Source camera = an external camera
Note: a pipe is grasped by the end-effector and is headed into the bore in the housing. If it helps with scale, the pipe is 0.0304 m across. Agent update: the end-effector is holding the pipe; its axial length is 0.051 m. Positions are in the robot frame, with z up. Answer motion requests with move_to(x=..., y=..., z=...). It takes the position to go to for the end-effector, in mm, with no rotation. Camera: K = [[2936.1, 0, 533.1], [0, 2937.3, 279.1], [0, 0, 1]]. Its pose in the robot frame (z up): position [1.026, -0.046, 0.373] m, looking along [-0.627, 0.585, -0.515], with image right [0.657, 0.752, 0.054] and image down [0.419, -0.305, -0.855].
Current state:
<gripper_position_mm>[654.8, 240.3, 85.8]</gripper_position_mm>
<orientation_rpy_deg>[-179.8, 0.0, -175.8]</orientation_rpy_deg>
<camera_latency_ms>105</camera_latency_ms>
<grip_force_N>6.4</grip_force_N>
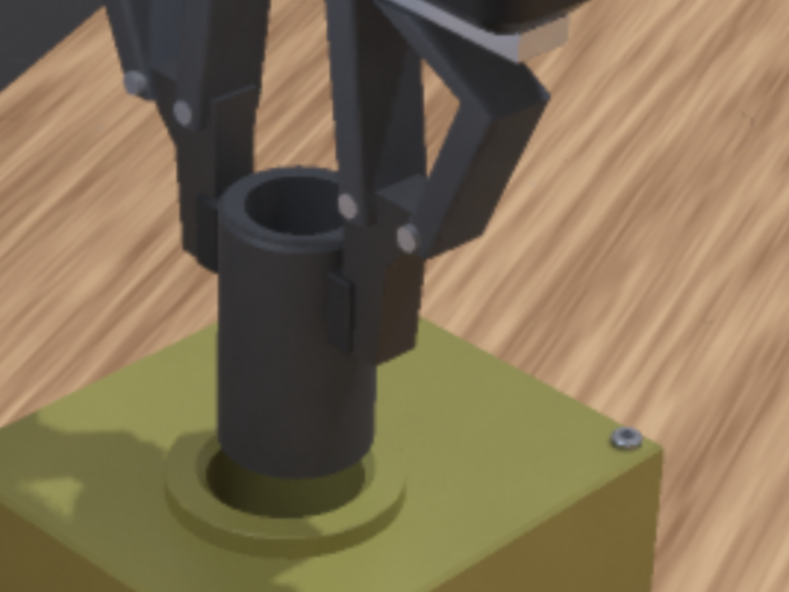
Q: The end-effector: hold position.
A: move_to(x=654.8, y=240.3, z=85.8)
